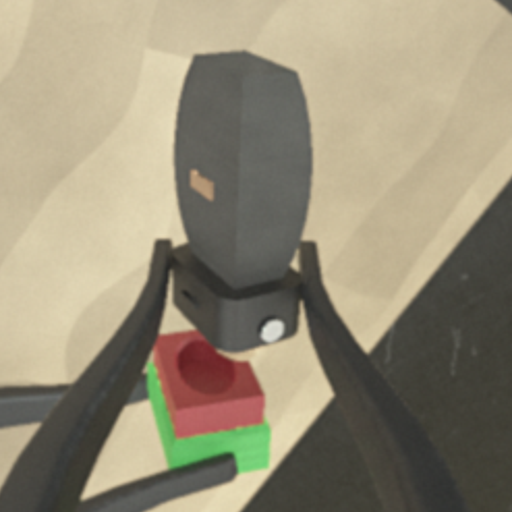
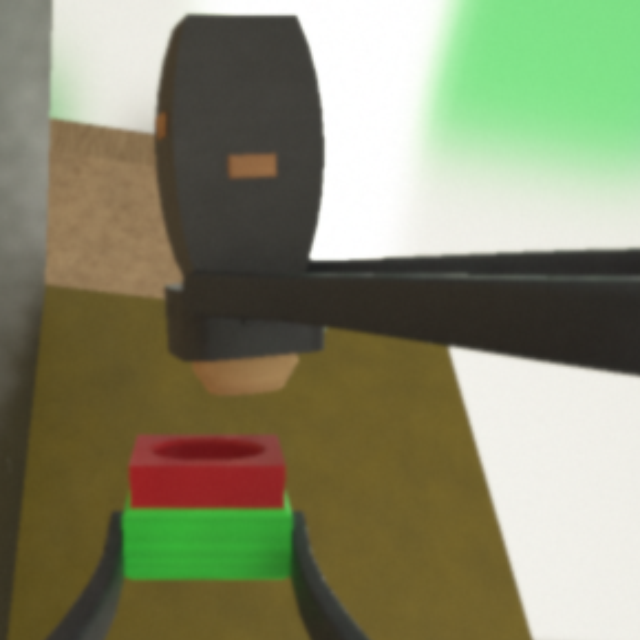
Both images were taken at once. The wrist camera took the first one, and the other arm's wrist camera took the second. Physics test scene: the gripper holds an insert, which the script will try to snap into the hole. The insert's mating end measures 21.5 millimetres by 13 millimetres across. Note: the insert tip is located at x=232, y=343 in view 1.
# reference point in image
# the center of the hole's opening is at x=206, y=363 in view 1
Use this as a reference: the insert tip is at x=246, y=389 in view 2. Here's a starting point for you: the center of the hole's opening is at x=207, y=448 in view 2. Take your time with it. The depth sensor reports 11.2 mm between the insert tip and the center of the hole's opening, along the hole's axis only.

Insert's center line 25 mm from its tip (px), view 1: x=236, y=246
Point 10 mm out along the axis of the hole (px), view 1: x=205, y=330
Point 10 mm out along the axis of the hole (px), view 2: x=207, y=400
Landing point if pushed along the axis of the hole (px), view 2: x=245, y=442
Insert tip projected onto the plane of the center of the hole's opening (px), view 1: x=231, y=380
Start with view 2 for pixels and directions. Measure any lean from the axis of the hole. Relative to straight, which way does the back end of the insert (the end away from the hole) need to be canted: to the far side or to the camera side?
Camera side
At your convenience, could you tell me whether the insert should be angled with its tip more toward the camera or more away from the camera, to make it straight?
Away
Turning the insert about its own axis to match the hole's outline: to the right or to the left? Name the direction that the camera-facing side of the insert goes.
Left
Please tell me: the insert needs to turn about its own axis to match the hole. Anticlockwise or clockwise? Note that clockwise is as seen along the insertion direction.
Clockwise
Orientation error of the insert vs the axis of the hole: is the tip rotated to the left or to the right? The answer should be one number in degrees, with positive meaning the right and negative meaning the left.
3
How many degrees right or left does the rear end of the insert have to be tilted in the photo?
3° right.
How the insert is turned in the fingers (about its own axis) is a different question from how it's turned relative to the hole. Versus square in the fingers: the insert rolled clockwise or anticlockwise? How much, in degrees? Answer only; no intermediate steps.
30° anticlockwise
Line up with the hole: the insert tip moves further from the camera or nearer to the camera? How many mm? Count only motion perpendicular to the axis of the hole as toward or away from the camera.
5 mm nearer
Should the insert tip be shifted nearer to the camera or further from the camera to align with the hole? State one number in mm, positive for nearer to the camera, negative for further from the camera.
5
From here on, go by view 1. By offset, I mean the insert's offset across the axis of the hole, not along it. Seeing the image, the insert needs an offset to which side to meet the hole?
The left
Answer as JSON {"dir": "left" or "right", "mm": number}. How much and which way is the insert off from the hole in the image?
{"dir": "right", "mm": 6}
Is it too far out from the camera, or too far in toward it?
Too far in toward the camera, 7 mm.
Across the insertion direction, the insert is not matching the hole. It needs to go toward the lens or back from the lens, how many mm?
Back from the lens, 7 mm.
